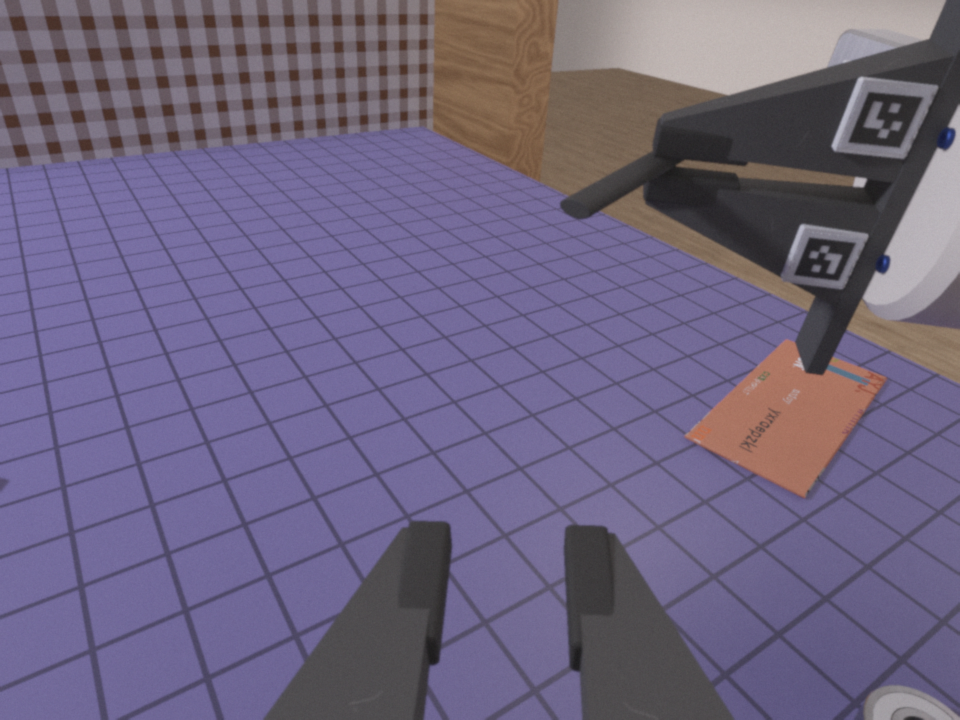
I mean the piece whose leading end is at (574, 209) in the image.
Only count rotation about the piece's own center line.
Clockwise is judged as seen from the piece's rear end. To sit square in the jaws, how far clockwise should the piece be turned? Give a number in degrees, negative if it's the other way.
-4
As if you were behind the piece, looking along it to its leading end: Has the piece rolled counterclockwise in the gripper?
no
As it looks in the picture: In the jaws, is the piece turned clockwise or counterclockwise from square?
counterclockwise
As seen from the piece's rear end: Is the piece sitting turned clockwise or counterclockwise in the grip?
clockwise
